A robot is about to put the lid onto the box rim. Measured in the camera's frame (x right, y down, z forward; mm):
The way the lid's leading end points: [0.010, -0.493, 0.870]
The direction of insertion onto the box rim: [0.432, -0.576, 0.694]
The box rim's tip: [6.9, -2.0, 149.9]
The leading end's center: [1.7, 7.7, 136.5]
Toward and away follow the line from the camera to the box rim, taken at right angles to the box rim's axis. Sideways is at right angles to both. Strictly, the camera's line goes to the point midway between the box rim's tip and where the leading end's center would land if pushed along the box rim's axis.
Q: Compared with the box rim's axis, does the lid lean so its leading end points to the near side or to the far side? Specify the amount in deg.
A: far side, 20°
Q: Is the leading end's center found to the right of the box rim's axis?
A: yes
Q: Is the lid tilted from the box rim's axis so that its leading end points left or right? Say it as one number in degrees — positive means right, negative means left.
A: -18
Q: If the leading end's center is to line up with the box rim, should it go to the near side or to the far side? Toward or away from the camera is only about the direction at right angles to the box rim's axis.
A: far side
